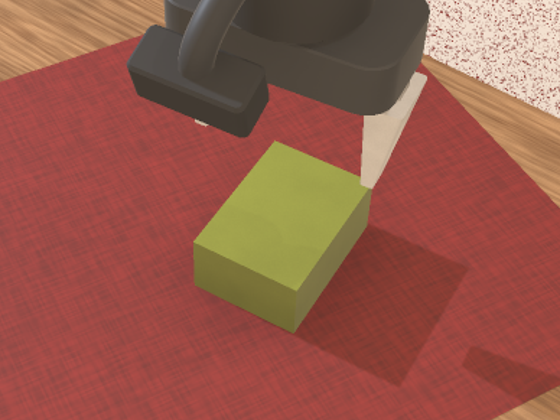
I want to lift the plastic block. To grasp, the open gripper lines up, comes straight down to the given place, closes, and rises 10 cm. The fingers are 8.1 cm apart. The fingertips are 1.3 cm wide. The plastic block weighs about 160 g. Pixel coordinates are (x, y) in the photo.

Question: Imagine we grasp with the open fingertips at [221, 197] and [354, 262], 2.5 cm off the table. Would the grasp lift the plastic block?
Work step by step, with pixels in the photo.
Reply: Way in: clear.
The fingers overlap it by 1.1 cm from their tips.
Width at the pads: 5.9 cm
Once gripped, the pads press on it head-on.
Weight: about 160 g
Center of mass: [283, 233], 0.2 cm horizontally from the middle of where it's gripped
The pads can hold that.
Answer: Yes.
